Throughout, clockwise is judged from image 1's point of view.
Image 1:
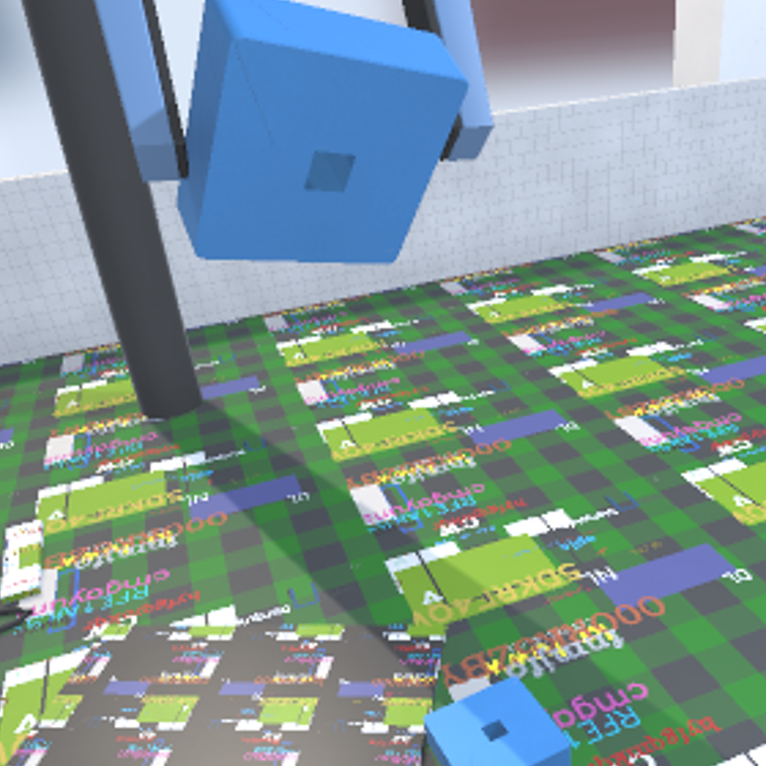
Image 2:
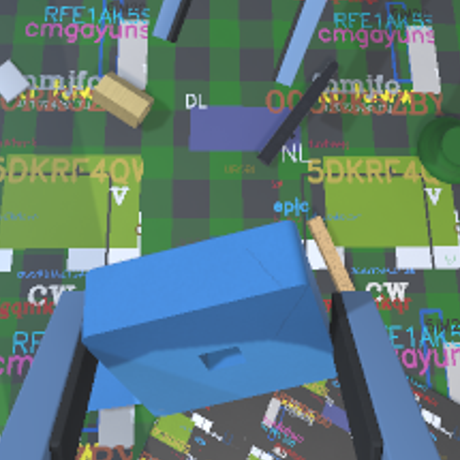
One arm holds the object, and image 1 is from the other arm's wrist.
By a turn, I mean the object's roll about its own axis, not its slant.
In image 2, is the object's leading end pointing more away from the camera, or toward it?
Away
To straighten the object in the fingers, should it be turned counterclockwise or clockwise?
Counterclockwise
